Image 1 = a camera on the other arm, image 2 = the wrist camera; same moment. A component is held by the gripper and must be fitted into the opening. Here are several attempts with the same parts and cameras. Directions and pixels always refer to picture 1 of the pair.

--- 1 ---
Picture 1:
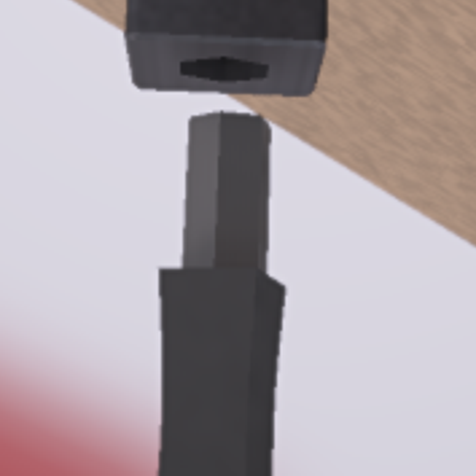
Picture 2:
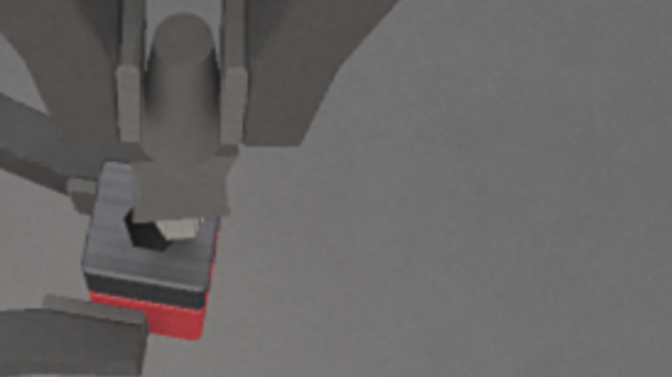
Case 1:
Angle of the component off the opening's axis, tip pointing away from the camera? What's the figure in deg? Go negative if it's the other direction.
0

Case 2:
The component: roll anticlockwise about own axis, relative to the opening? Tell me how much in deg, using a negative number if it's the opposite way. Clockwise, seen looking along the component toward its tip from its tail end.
14

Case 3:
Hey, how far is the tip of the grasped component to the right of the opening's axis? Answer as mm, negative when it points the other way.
1

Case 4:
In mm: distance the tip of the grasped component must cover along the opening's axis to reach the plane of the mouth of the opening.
3 mm

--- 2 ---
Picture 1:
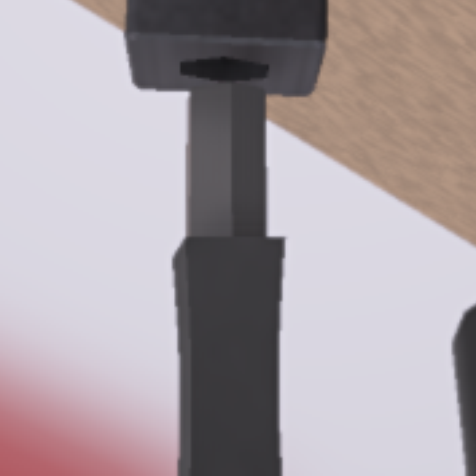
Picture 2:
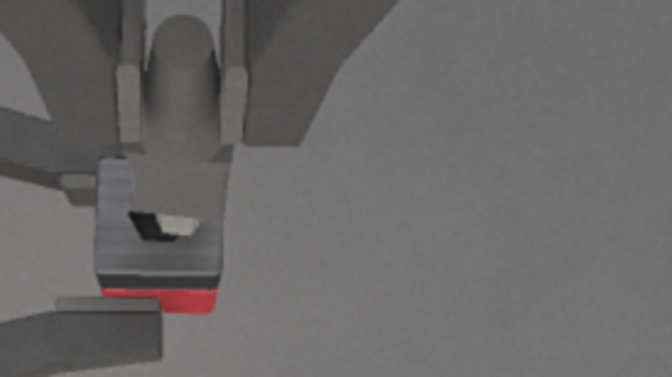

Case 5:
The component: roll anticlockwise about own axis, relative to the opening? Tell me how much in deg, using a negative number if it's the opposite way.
-6

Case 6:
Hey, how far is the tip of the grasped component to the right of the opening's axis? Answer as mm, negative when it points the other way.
0

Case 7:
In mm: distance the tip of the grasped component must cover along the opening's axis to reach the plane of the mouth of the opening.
1 mm

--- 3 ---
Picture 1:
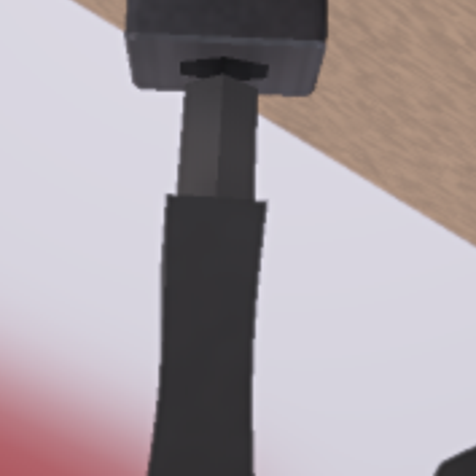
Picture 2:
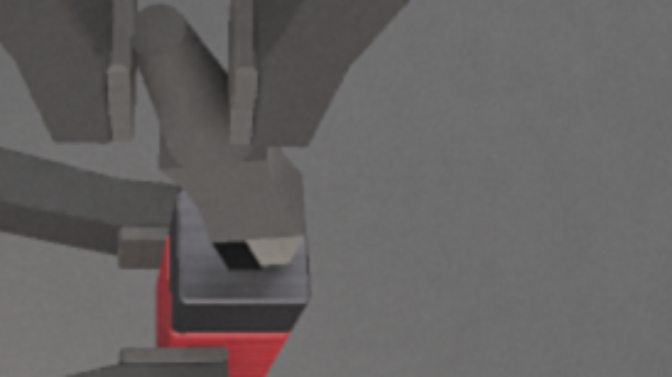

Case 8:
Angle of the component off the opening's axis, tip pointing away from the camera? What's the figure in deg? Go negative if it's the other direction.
19

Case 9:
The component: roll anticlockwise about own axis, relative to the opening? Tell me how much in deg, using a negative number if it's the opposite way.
-2

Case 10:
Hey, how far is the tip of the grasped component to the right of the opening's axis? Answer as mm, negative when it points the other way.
0

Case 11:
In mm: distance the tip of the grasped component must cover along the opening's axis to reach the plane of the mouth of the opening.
1 mm

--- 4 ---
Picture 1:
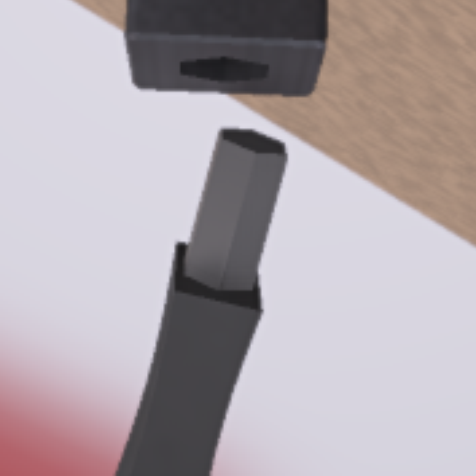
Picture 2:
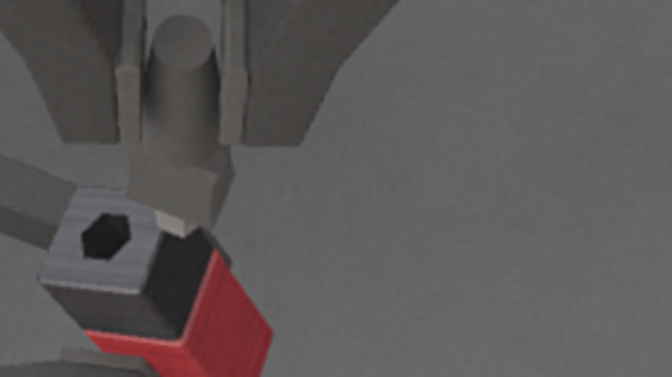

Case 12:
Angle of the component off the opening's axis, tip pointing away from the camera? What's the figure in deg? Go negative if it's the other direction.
-29

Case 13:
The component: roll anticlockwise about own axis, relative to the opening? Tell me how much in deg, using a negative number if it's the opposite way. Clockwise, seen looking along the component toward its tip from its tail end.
-5

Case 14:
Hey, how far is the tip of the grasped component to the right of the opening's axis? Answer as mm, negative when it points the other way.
3

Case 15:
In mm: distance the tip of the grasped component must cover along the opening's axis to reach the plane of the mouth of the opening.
3 mm
